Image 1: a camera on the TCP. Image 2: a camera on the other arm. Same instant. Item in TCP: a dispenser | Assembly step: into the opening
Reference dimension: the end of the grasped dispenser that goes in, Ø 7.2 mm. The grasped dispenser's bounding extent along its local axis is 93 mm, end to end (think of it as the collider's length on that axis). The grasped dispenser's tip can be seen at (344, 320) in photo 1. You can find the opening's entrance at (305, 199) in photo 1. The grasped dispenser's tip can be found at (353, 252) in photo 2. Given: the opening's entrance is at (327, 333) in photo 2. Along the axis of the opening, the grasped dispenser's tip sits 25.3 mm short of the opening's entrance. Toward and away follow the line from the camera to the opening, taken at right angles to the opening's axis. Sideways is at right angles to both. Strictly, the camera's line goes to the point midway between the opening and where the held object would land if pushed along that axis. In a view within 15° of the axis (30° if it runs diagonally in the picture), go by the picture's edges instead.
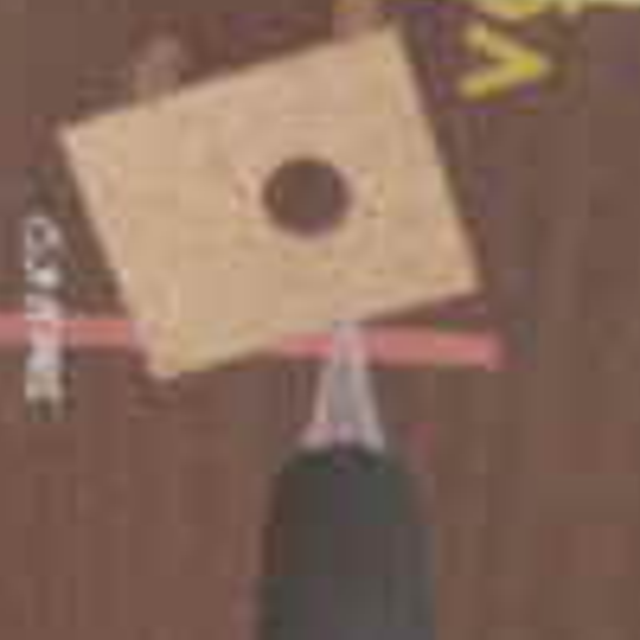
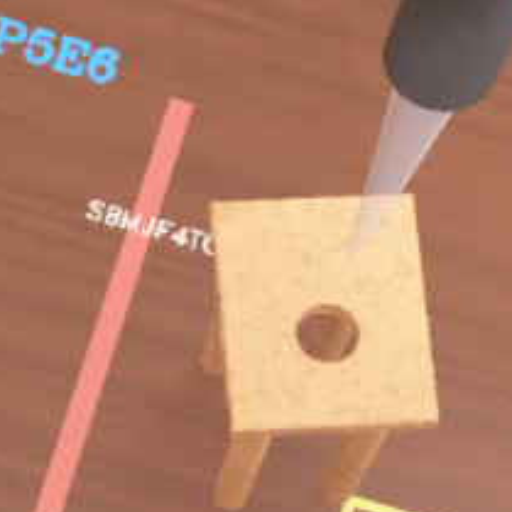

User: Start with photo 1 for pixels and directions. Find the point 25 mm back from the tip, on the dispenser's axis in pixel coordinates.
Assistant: (344, 448)
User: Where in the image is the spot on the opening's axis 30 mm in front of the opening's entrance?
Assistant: (297, 326)
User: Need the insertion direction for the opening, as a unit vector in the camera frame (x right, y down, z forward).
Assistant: [0.01, -0.60, 0.80]
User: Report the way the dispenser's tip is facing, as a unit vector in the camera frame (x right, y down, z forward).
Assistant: [0.00, -0.59, 0.81]
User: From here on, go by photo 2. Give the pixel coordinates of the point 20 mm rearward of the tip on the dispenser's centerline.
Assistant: (398, 153)
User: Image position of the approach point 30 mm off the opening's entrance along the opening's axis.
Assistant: (382, 204)
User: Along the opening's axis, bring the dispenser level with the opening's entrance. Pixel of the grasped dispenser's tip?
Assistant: (310, 356)
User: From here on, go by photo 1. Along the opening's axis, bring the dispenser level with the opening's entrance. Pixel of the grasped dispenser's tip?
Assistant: (346, 214)
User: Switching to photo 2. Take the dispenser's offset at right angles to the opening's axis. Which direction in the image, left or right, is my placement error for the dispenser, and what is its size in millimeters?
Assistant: Left, 1 mm
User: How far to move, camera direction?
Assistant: 4 mm away from the camera.
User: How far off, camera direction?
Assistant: 4 mm too close to the camera.
